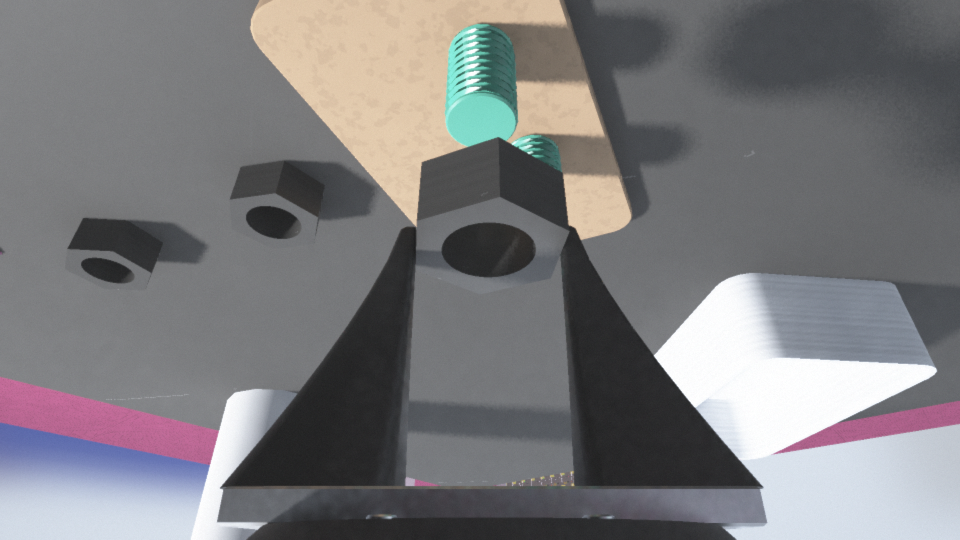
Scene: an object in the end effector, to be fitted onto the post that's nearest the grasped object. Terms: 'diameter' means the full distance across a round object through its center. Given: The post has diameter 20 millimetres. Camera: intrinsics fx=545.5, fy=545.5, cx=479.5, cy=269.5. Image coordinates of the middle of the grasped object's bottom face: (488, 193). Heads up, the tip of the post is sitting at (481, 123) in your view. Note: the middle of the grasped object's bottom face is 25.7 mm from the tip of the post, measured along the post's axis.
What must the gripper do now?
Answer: Shift the object 2 mm left and 1 mm away from the camera. Then guide it straight on.
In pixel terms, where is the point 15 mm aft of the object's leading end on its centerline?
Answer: (488, 244)
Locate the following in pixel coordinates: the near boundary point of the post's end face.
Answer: (481, 96)
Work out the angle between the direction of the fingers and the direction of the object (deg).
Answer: 6°
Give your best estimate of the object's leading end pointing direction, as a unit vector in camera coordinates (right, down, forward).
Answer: [0.00, -0.83, 0.55]
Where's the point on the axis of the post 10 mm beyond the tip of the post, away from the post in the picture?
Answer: (481, 150)
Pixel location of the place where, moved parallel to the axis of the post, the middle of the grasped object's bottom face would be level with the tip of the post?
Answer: (487, 120)
